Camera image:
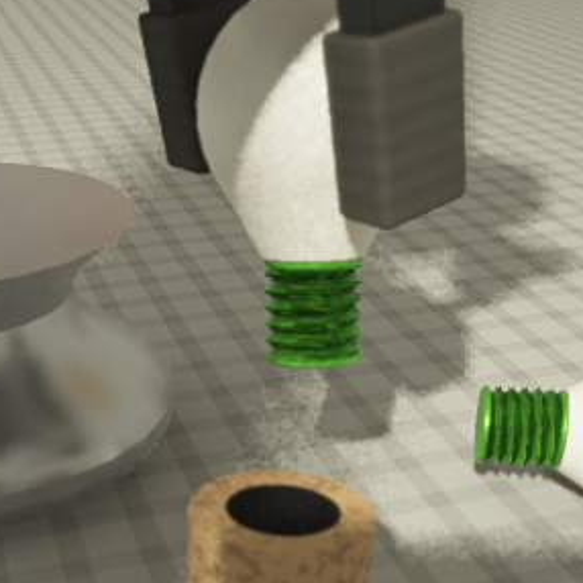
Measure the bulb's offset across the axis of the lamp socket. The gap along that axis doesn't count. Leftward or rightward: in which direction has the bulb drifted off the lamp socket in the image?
Rightward

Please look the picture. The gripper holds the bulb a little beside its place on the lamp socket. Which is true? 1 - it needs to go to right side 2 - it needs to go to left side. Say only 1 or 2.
2

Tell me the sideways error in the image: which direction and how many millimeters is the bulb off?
Right, 2.3 mm

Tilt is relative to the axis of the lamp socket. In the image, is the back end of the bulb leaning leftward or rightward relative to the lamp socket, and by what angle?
Leftward, 5°

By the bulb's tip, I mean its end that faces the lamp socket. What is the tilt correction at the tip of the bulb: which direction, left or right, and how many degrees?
Left, 5°

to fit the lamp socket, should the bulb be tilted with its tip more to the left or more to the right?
left

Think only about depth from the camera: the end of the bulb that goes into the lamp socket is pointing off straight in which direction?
Toward the camera

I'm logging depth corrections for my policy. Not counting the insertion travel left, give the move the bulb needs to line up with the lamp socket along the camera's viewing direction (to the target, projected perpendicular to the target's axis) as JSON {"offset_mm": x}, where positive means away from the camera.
{"offset_mm": -20.0}

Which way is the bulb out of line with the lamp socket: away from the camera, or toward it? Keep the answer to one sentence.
It is out of line away from the camera.

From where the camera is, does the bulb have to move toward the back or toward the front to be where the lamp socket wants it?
front
